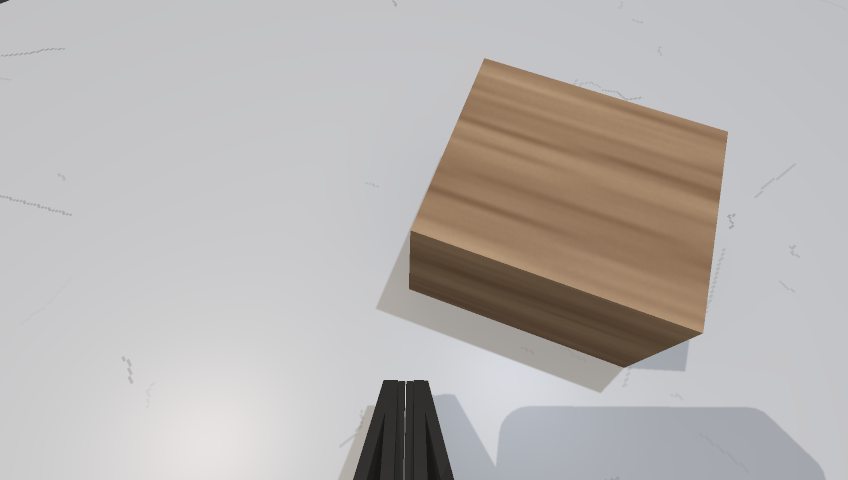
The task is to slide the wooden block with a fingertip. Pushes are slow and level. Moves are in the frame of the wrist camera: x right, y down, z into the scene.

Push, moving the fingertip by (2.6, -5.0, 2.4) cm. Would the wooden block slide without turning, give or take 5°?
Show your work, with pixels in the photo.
The push goes from (405, 404) to (508, 180).
In the photo, it goes mostly up.
The center of mass is at (555, 216). Projected to the push's height, it's at (550, 224).
The push's line passes left of the center of mass.
Pushing up, left of the center of mass, turns it clockwise.
Answer: No.
